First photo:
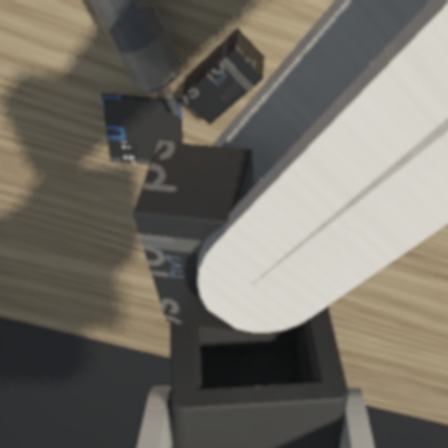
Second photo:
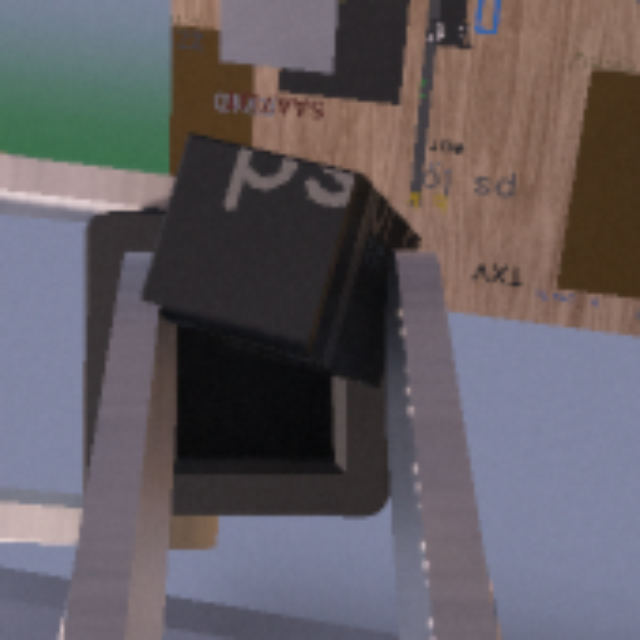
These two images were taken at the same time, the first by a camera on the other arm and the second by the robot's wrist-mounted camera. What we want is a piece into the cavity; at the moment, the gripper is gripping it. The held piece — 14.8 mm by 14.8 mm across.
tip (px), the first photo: (214, 294)
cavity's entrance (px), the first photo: (253, 342)
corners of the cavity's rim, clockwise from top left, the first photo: (197, 309), (300, 303), (315, 378), (201, 384)
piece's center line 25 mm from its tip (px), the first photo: (196, 197)
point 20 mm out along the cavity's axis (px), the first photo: (254, 250)
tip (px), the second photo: (327, 294)
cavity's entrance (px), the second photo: (235, 362)
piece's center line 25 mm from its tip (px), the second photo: (258, 248)
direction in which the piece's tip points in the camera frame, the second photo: [0.29, 0.14, 0.95]
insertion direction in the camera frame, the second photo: [0.04, 0.06, 1.00]
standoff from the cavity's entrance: 4.1 mm
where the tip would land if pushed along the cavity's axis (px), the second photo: (326, 297)
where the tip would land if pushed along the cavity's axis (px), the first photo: (215, 310)
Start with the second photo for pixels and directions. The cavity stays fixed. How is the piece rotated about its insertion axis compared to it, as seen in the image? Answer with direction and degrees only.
clockwise 16 degrees
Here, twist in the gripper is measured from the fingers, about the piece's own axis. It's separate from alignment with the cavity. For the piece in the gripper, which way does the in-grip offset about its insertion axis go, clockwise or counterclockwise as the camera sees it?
clockwise
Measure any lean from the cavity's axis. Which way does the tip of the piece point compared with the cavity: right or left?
Right
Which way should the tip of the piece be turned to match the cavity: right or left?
Left
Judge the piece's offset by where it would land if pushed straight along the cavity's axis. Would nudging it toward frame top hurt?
Yes
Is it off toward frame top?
Yes
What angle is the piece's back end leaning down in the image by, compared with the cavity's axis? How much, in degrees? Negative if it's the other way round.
-5
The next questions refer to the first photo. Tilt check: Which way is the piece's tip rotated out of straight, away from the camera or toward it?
The tip is rotated 15° away from the camera.
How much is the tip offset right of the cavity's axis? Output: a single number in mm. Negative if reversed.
-7.0
